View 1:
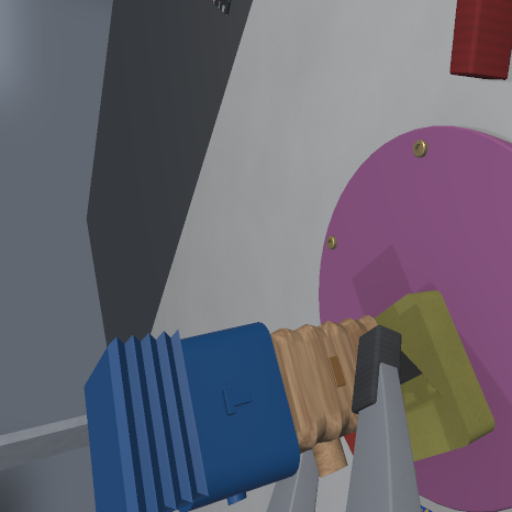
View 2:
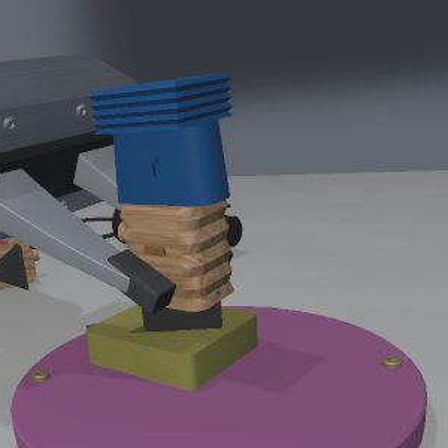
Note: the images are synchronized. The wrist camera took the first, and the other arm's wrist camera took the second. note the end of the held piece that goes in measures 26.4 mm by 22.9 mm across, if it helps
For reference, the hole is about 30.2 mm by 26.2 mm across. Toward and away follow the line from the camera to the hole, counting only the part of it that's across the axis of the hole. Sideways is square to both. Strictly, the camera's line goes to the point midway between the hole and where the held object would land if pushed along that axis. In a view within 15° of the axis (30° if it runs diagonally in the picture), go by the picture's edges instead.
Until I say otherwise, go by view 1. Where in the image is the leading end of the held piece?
(390, 363)

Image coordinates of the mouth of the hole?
(399, 383)

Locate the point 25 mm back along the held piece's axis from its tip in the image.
(327, 381)

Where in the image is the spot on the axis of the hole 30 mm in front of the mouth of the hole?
(319, 410)

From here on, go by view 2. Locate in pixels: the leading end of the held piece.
(185, 321)

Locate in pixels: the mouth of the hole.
(170, 321)

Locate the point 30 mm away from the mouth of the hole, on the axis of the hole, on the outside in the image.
(163, 238)

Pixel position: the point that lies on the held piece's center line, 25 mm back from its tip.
(177, 252)

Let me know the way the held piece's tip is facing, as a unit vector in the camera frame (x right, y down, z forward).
[0.13, 0.91, 0.40]

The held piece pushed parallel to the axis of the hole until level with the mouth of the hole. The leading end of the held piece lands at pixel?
(186, 325)

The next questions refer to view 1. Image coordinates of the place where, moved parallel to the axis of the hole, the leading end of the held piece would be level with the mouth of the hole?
(393, 363)

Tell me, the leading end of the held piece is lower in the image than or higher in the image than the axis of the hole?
higher

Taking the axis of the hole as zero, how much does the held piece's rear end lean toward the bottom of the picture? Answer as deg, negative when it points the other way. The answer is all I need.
0

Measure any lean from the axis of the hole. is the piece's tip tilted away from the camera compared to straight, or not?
yes

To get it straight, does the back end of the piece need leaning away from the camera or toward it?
Away from the camera

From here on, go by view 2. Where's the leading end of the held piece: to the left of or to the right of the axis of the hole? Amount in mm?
5.2 mm right

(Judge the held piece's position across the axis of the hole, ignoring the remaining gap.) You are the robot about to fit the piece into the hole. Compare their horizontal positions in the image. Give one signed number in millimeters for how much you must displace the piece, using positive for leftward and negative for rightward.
+5.2 mm

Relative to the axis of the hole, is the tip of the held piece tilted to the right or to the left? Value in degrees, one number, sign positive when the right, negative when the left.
2

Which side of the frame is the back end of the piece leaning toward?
Left
